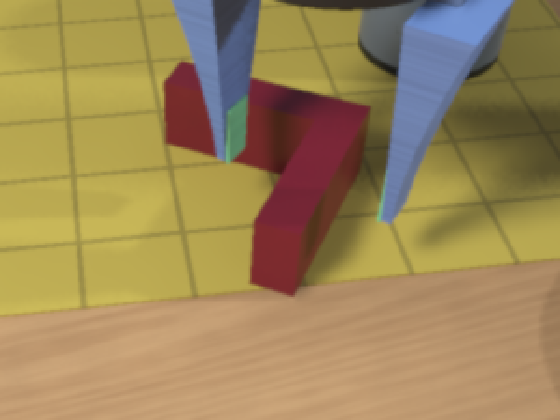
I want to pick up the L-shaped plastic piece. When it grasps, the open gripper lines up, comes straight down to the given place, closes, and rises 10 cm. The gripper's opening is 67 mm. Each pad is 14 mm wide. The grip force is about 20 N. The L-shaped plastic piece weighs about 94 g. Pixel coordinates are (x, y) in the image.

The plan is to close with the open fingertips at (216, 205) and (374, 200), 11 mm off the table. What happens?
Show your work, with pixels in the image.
Way in: clear.
The fingers overlap it by 22 mm from their tips.
Width at the pads: 29 mm
Once gripped, the pads press on it head-on.
Weight: about 94 g
Center of mass: (280, 159), 25 mm horizontally from the middle of where it's gripped
The pads can hold that.
Answer: It's held firmly, and lifts cleanly.
